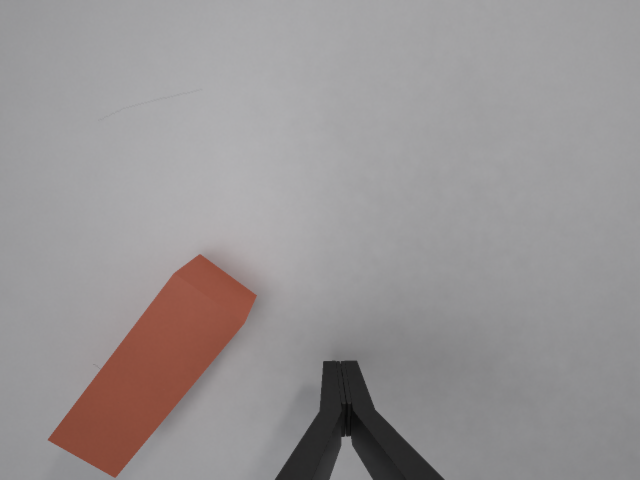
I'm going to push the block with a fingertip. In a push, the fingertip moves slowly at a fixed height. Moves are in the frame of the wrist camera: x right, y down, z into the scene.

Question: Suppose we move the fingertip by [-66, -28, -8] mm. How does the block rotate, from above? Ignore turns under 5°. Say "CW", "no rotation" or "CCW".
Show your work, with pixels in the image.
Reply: The push goes from [339, 375] to [155, 307].
In the image, it goes mostly left.
The center of mass is at [158, 363]. Projected to the push's height, it's at [161, 359].
The push's line passes above the center of mass.
Pushing left, above the center of mass, turns it counterclockwise.
Answer: CCW
